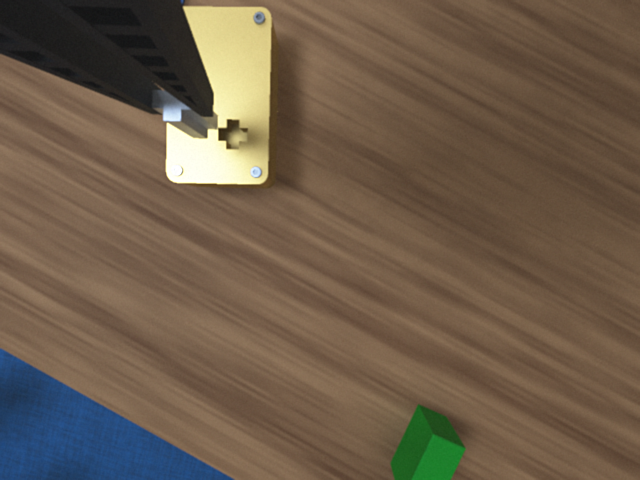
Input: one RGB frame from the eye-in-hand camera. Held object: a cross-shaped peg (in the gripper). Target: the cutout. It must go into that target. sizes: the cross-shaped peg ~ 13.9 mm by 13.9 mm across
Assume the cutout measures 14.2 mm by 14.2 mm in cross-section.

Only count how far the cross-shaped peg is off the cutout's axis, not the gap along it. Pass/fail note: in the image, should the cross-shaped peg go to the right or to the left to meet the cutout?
To the right

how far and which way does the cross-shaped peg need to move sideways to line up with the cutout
7.7 mm right

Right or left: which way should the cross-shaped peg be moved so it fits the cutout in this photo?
right
